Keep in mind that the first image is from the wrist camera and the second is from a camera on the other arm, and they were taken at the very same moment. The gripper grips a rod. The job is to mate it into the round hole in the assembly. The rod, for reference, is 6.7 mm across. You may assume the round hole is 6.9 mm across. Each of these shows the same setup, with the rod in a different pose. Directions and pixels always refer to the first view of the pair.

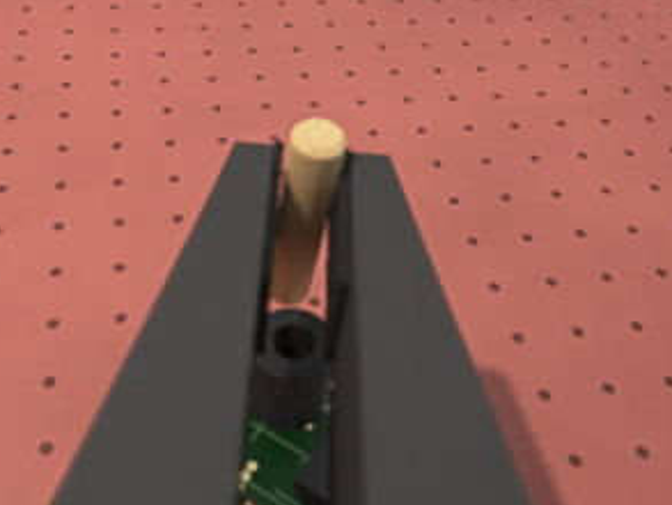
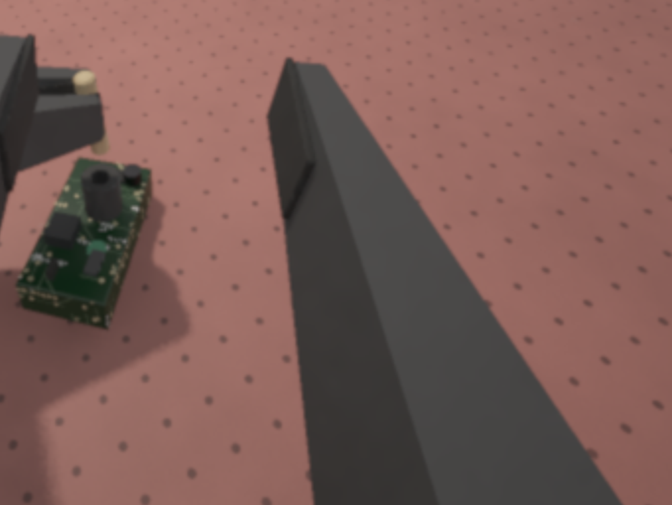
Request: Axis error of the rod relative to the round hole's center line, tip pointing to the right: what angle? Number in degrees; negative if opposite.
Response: -2
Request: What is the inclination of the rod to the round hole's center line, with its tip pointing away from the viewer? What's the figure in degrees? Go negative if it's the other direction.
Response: 5
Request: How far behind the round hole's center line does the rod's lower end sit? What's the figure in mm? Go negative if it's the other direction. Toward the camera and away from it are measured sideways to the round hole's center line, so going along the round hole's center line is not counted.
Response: 1.4
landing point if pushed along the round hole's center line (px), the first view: (281, 331)
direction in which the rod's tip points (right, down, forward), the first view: [-0.09, 0.63, 0.77]

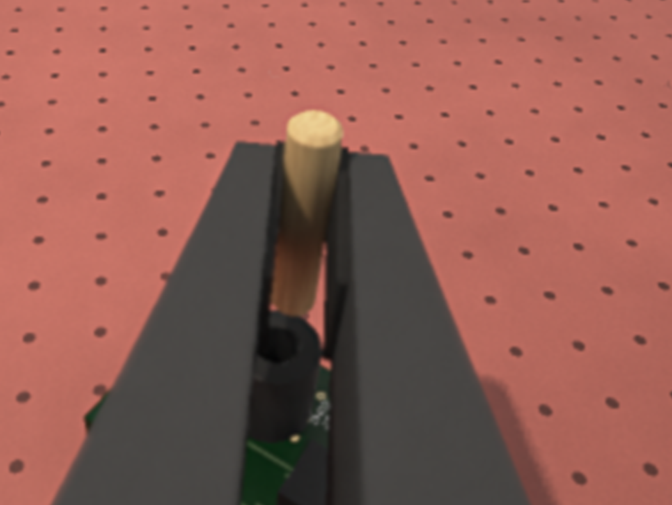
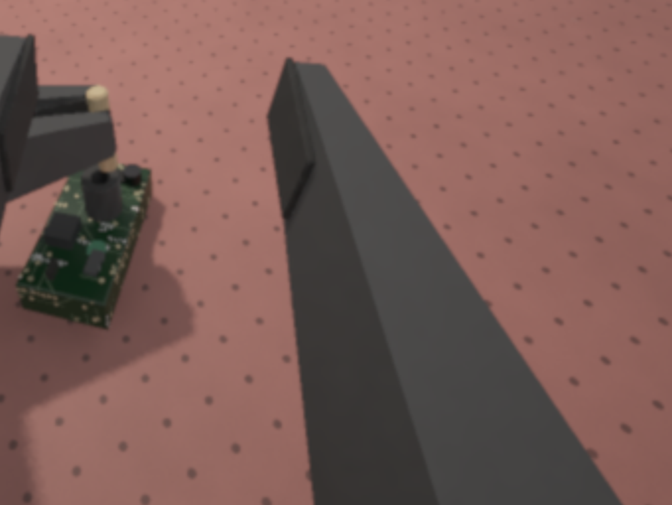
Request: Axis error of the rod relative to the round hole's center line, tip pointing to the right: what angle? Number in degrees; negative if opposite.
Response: 0
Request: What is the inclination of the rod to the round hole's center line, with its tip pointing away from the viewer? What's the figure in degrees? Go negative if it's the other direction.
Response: 2
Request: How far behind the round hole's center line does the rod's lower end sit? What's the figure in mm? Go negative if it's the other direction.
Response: 3.4
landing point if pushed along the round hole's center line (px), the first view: (289, 327)
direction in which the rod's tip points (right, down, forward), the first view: [-0.05, 0.72, 0.70]

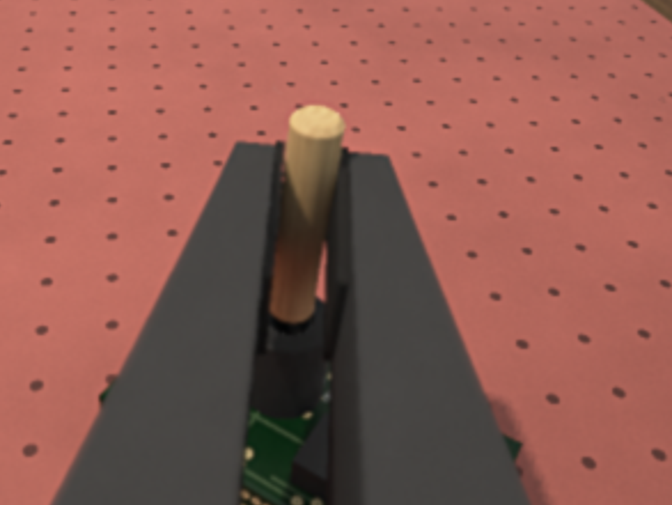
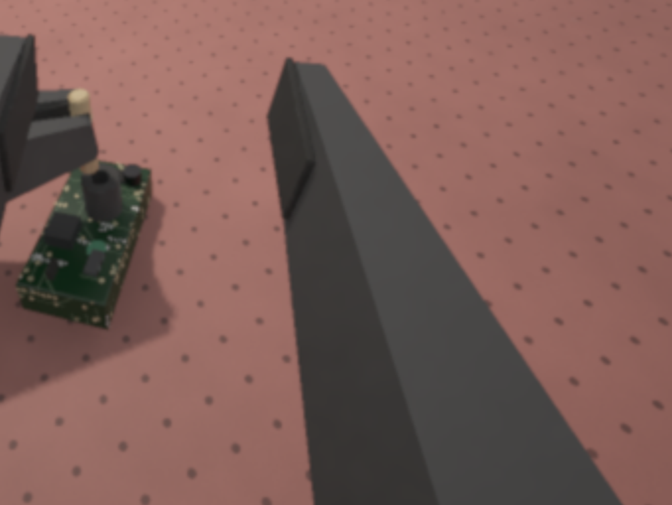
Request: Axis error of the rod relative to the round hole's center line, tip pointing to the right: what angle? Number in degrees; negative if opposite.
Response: -1
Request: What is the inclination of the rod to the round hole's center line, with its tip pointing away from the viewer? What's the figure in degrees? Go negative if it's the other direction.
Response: 1
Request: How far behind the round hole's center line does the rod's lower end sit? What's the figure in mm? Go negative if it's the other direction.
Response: -3.2
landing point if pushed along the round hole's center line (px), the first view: (287, 332)
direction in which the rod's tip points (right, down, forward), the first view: [-0.07, 0.77, 0.63]

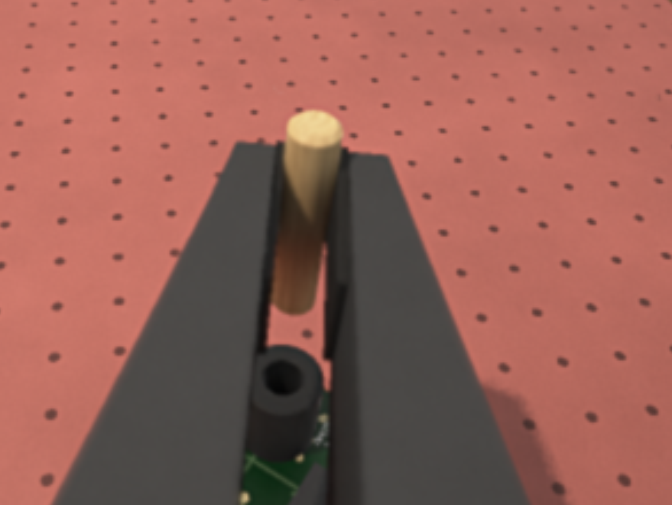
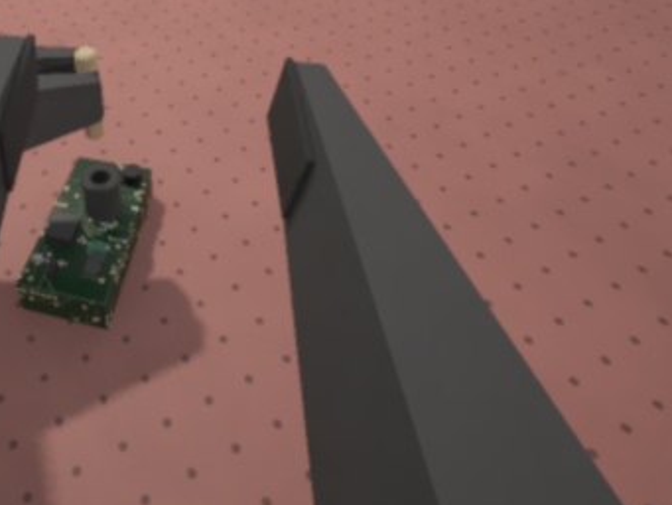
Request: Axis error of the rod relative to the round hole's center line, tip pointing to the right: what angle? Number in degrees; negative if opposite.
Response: 0
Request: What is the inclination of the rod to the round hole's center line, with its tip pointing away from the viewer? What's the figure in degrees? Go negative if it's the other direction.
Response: 0
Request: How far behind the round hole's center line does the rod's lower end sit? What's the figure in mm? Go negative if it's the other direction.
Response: 0.0
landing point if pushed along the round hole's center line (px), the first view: (283, 377)
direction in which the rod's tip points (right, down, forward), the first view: [-0.05, 0.72, 0.70]
